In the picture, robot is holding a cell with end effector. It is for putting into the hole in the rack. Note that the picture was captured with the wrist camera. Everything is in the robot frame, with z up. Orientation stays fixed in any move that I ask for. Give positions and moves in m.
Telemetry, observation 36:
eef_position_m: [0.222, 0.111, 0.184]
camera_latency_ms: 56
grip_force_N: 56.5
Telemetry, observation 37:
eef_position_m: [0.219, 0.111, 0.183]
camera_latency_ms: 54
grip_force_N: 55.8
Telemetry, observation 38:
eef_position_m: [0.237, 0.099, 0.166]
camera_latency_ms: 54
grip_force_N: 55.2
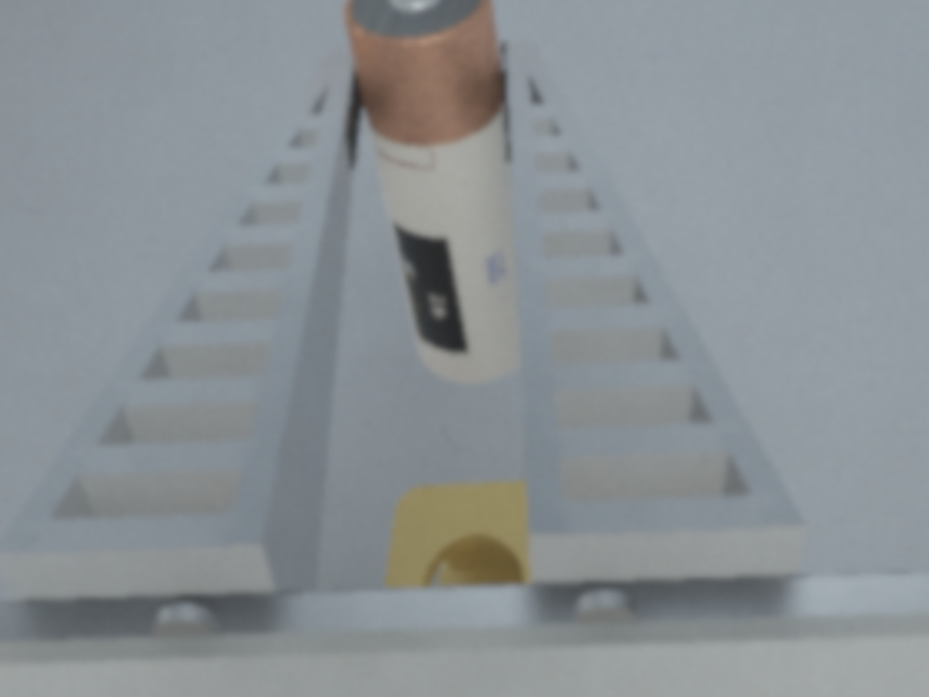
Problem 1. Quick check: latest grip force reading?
55.2 N

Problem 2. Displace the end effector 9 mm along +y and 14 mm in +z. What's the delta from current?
[0.000, 0.009, 0.014]

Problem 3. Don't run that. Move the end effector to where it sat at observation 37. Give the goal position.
[0.219, 0.111, 0.183]
